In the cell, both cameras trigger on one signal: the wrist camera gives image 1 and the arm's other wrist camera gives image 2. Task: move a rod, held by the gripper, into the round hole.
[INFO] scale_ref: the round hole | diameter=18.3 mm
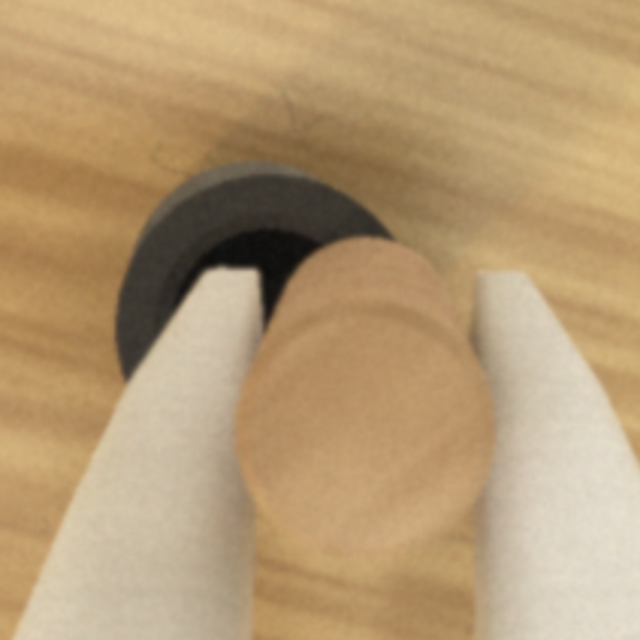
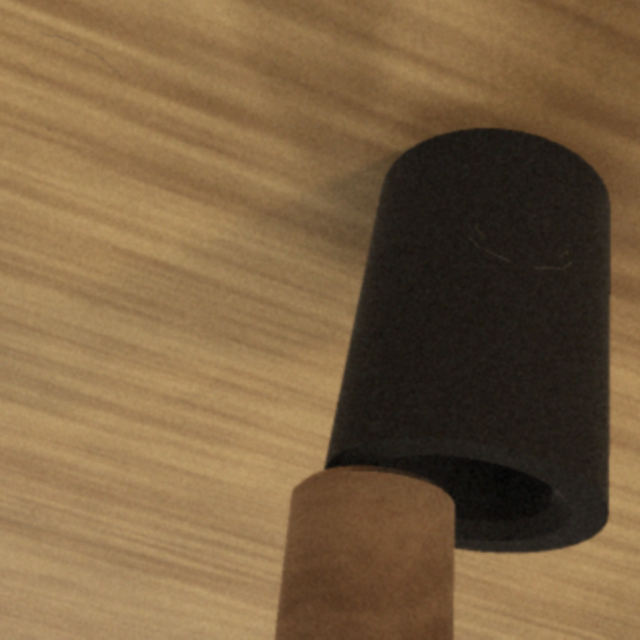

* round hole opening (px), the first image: x=269, y=326
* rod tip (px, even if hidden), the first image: x=366, y=324
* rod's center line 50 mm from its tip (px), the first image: x=365, y=415
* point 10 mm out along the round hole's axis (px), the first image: x=275, y=340
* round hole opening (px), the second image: x=461, y=501
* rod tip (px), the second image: x=372, y=494
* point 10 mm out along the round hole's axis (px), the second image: x=450, y=602
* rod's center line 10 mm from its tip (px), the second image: x=366, y=596
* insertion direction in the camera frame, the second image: [0.17, -0.79, 0.58]
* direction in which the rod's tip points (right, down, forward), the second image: [0.07, -0.81, 0.59]
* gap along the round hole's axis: 0.9 mm
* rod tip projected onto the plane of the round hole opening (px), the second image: x=374, y=485
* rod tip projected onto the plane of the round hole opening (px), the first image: x=365, y=323

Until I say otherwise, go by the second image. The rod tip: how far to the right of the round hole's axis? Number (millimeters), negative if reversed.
-9.0

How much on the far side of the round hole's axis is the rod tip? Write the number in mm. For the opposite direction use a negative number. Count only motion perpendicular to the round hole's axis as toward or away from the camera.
-0.4

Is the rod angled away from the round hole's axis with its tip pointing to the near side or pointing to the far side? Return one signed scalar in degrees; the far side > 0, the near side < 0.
-0.5
